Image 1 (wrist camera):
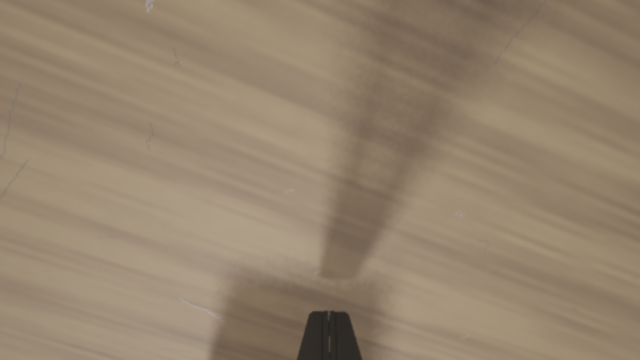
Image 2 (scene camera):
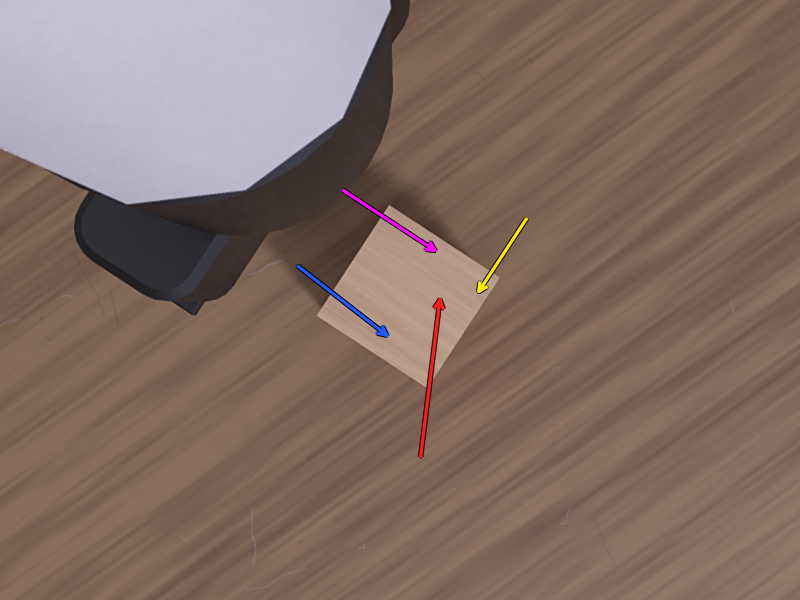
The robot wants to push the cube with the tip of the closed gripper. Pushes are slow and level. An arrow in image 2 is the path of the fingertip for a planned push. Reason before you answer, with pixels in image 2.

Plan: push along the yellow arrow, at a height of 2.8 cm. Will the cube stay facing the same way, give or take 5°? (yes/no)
Center of mass: (407, 297)
Path: (526, 218) to (478, 291)
Looking along the push, its line passes 2.0 cm left of the center of mass.
Pushing on the left turns it clockwise.
Answer: no
